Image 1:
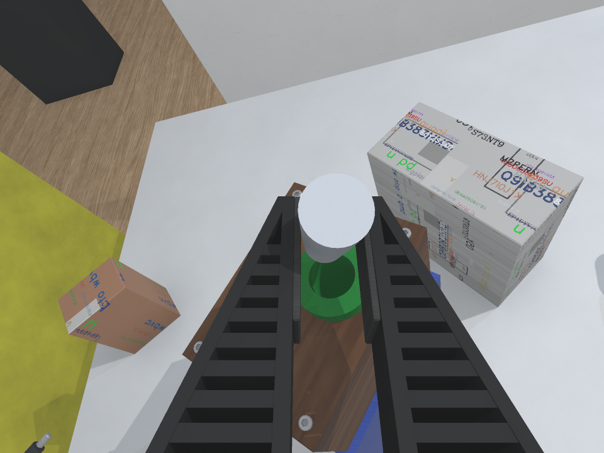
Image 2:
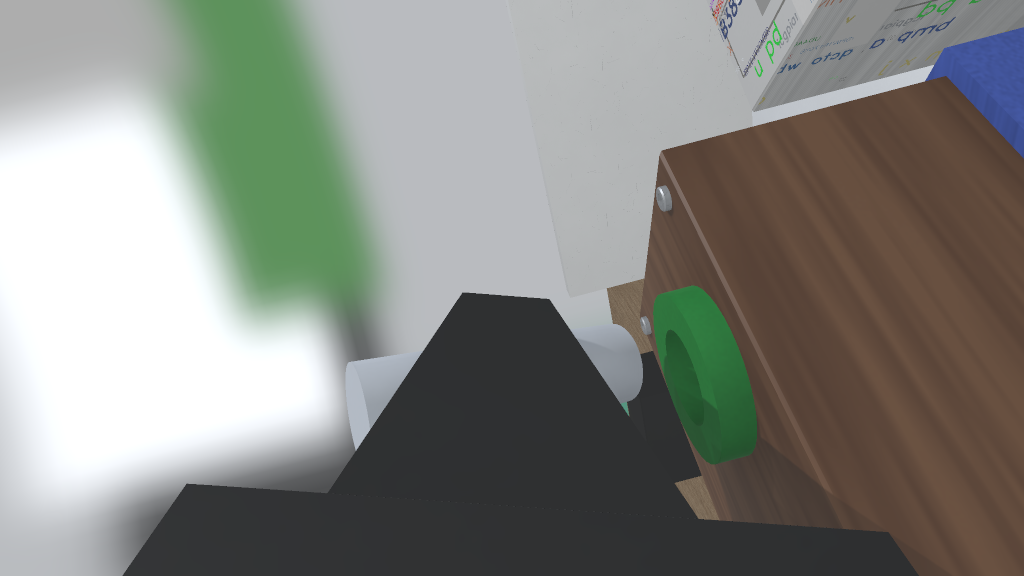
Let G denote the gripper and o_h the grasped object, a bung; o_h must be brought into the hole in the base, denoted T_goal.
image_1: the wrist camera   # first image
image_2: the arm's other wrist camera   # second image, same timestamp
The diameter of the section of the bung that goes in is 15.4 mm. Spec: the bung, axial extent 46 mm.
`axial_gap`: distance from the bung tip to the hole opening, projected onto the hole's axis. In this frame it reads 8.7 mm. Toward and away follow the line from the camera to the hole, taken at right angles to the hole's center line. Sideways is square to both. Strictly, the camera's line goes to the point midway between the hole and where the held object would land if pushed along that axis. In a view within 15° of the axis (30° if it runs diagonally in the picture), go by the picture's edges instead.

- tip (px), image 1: (324, 242)
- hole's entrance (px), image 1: (331, 275)
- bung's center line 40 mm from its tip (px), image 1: (334, 215)
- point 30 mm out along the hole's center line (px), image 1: (304, 234)
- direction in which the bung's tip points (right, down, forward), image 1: [0.00, 0.18, 0.98]
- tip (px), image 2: (618, 362)
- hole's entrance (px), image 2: (683, 377)
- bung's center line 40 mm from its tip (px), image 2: (396, 410)
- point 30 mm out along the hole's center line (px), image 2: (507, 424)
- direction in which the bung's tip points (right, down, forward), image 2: [0.90, -0.12, 0.43]
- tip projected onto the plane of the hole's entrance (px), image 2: (665, 349)
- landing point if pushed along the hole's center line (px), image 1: (331, 253)
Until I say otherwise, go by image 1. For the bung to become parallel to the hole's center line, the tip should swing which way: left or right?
right
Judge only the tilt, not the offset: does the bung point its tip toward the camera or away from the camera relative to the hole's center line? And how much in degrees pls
away, 25°
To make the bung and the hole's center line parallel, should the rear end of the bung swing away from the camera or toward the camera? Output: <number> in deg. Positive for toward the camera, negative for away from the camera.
-25
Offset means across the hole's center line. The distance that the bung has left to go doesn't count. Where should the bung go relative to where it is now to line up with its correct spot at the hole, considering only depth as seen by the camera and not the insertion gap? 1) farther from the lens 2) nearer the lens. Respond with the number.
2
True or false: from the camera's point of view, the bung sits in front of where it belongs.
False
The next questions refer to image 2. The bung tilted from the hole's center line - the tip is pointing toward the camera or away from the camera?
away
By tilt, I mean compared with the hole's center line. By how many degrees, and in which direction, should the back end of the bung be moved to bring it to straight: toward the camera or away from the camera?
26°, away from the camera
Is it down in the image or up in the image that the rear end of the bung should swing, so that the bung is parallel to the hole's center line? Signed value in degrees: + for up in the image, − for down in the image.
-2
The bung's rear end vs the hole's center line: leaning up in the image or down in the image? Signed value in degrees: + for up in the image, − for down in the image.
2
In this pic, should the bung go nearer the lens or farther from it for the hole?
Nearer
